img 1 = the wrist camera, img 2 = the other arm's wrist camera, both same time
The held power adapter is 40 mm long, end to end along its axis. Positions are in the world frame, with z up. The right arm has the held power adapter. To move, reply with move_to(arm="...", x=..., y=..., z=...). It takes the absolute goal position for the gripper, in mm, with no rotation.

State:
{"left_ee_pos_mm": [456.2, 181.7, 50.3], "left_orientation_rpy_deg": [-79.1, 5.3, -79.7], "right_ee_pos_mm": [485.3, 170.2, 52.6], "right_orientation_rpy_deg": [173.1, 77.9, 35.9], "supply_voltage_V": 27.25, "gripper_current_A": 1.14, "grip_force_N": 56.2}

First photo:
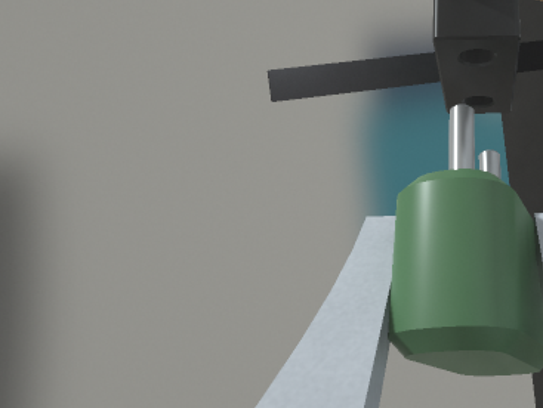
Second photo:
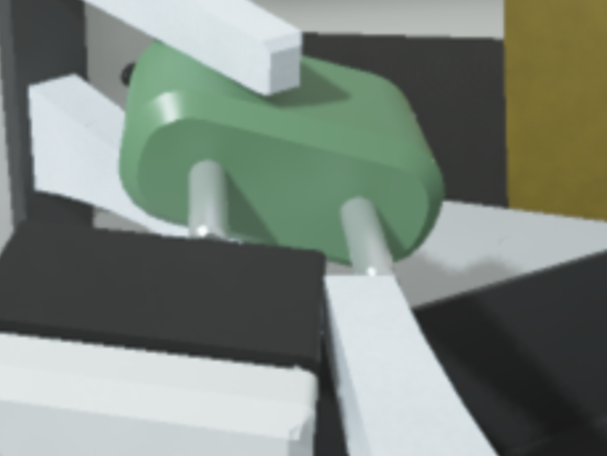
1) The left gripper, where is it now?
[456.2, 181.7, 50.3]
